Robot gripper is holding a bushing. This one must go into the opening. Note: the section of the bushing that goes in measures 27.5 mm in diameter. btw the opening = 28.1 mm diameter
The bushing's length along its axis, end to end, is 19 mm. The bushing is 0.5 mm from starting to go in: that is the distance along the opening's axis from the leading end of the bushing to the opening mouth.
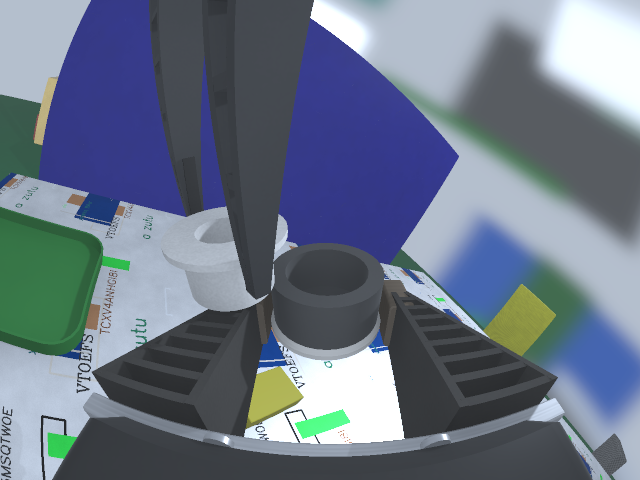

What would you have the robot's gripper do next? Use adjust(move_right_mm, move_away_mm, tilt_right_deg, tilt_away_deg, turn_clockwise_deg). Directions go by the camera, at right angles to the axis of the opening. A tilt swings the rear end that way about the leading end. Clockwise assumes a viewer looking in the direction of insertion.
adjust(31.5, 3.5, -1, 1, 0)
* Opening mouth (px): [327, 269]
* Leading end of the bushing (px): [232, 281]
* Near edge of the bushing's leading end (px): [227, 311]
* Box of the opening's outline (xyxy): [285, 249, 368, 295]
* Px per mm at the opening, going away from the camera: 1.7
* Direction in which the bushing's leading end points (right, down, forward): [-0.03, 0.88, 0.47]
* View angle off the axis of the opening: 56.6°
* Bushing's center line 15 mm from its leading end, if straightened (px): [224, 240]
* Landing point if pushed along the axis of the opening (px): [232, 283]
